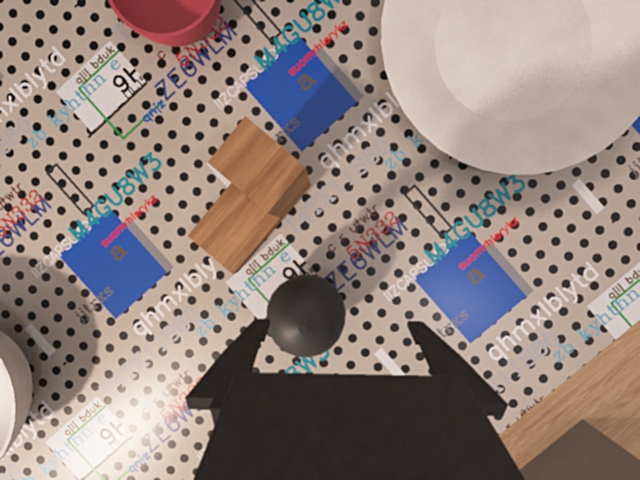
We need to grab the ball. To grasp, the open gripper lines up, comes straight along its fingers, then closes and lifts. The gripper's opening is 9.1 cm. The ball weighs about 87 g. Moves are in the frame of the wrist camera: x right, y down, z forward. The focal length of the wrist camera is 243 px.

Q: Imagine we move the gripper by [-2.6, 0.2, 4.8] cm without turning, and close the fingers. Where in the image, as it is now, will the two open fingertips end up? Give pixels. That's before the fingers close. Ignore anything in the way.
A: [251, 304] and [356, 306]

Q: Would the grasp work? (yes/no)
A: yes

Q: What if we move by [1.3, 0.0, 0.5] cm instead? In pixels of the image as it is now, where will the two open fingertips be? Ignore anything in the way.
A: [291, 318] and [424, 320]

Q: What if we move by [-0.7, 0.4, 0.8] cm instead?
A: [262, 321] and [392, 323]
